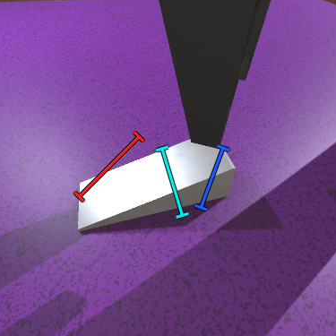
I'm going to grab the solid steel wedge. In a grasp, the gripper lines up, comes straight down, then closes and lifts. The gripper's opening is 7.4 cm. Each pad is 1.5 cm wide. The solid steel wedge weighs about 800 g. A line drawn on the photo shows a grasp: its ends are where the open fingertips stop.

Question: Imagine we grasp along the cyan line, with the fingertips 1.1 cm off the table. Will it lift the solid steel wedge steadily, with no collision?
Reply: Yes.
